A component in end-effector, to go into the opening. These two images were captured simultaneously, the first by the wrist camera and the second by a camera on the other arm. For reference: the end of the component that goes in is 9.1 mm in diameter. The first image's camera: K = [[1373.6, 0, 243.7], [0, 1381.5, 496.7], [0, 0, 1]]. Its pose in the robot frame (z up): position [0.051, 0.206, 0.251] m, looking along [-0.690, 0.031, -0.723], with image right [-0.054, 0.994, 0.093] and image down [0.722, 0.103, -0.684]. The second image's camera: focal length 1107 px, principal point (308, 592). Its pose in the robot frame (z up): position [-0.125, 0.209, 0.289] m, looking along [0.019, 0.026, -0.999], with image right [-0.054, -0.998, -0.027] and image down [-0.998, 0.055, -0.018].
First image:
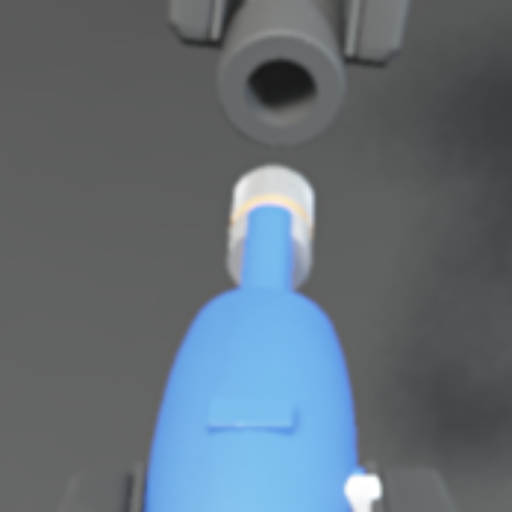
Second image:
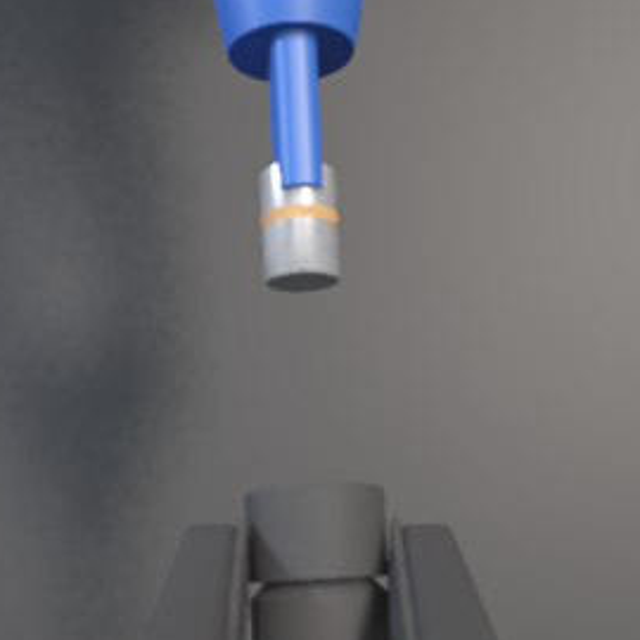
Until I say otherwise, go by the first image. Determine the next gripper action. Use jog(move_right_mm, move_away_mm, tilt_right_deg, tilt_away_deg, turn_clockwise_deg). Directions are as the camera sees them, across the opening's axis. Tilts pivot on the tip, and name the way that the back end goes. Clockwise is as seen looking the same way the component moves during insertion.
jog(0.0, 0.0, 0, 0, 0)
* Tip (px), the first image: (273, 199)
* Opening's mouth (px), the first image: (280, 92)
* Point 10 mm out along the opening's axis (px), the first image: (278, 133)
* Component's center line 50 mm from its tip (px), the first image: (250, 505)
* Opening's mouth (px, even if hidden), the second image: (313, 490)
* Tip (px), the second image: (302, 282)
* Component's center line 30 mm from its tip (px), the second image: (290, 30)
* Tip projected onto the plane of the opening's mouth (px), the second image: (313, 490)
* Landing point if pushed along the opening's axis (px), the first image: (280, 92)
